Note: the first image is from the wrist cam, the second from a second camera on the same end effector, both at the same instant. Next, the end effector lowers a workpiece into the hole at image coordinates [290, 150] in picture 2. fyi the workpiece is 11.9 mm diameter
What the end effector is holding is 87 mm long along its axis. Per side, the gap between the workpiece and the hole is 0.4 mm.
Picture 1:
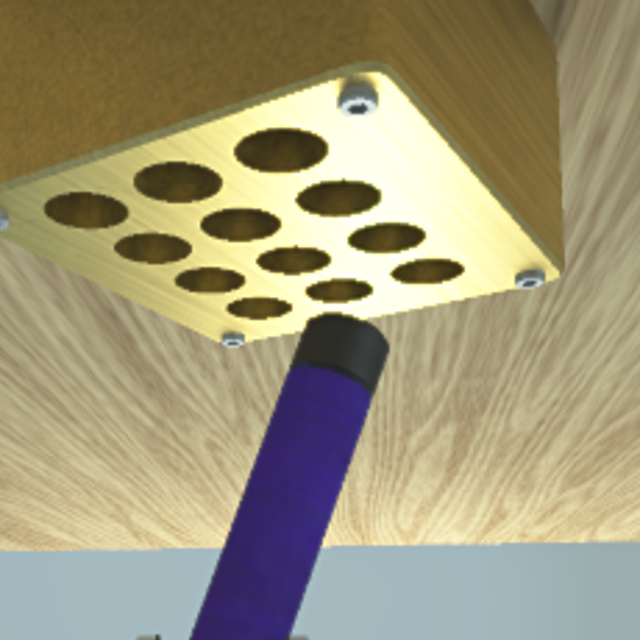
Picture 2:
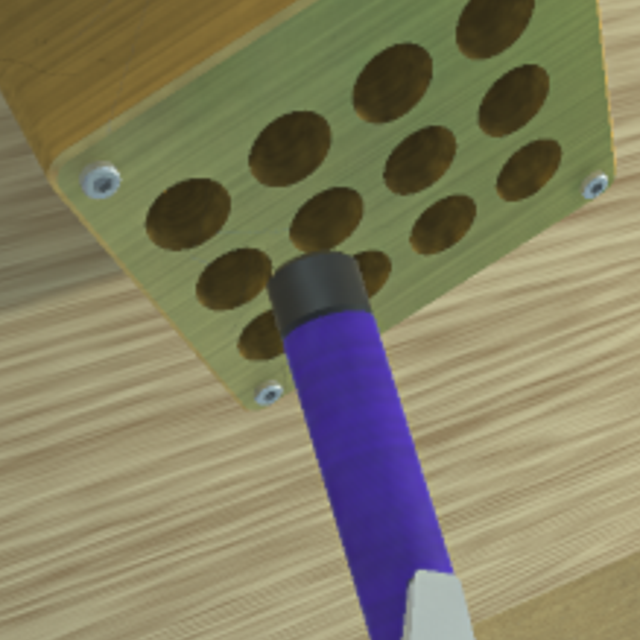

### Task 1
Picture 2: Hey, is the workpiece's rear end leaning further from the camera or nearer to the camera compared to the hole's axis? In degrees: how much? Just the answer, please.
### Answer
further, 13 degrees

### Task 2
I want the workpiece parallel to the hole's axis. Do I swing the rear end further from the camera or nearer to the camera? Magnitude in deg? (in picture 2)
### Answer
nearer, 13 degrees

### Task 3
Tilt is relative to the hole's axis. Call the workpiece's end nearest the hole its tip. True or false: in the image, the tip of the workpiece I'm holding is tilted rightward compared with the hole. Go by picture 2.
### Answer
True

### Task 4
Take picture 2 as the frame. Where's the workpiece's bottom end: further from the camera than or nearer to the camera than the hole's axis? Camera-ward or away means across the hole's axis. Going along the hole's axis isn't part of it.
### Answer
nearer

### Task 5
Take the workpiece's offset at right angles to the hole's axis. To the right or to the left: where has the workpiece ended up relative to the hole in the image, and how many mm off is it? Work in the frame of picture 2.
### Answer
To the left, 6.6 mm

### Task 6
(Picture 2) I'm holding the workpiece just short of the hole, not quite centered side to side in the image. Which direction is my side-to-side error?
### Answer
Leftward.

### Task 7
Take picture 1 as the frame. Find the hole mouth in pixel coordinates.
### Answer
(338, 199)

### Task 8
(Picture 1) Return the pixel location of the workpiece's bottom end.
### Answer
(349, 330)

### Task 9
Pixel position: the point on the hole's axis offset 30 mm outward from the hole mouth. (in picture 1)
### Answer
(341, 402)

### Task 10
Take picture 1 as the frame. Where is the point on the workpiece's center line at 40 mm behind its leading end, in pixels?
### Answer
(249, 608)

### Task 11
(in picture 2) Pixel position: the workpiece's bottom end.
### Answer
(309, 269)

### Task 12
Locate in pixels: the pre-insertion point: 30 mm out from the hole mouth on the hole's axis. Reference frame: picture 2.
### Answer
(394, 301)

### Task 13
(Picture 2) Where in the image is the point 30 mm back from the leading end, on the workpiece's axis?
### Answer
(378, 494)

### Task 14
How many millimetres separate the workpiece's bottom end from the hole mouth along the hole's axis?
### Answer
22.4 mm

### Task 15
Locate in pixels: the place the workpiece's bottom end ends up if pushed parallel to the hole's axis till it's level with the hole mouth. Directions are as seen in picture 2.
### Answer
(235, 154)

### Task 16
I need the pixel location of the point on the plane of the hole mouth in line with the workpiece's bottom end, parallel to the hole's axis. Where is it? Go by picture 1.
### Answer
(347, 171)
